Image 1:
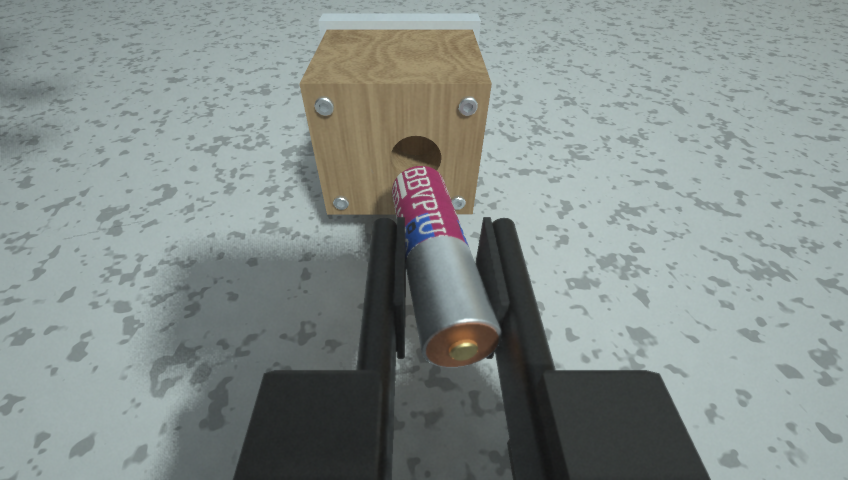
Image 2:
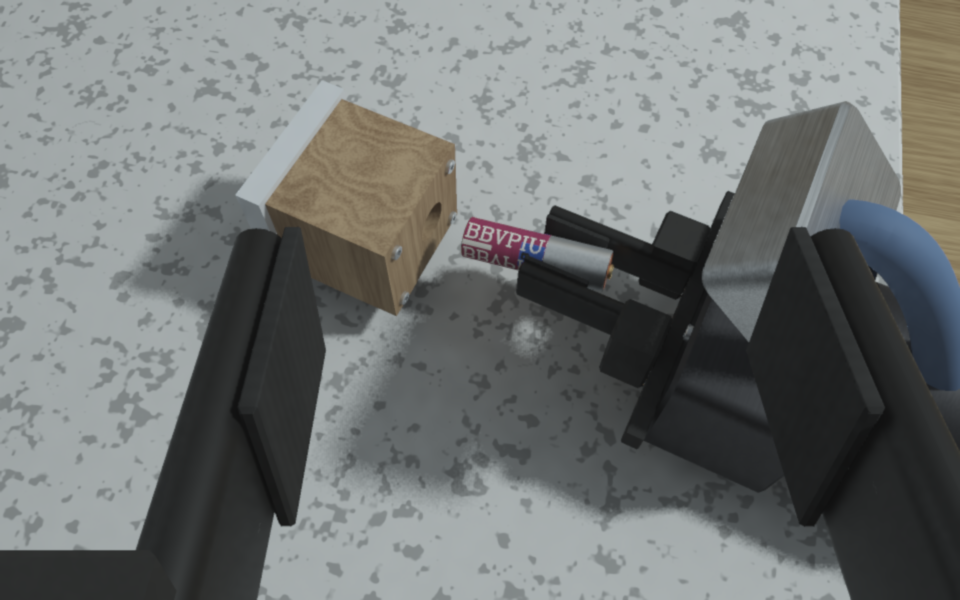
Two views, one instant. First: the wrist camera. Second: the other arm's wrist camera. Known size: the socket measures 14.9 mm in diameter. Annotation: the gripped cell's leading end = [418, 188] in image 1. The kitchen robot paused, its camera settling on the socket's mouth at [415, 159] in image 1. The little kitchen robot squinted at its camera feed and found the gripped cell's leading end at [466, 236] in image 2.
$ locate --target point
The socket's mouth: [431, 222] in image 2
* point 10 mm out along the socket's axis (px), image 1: [416, 179]
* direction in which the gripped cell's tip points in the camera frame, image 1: [-0.14, -0.67, 0.73]
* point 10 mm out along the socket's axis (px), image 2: [457, 232]
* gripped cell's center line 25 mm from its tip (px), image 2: [536, 253]
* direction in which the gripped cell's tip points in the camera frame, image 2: [-0.95, -0.25, 0.18]
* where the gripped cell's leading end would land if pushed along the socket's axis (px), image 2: [432, 222]
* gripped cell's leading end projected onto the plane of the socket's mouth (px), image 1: [417, 161]
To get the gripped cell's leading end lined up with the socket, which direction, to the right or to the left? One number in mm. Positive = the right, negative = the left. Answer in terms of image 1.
-0.6
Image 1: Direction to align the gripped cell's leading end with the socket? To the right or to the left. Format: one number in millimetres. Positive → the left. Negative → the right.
0.6
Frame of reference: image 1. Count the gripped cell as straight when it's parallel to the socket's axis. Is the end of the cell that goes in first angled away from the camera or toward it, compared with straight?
away
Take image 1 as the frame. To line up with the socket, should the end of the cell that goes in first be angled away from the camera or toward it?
toward
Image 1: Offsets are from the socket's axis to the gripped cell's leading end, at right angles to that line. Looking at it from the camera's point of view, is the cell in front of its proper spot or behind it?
behind
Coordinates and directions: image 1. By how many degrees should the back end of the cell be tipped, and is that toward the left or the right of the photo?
8°, toward the left.
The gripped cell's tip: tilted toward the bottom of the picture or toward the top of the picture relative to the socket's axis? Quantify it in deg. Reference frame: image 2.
9° down
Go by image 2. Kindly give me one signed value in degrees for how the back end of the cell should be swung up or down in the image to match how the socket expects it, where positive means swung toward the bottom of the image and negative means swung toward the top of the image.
+9°
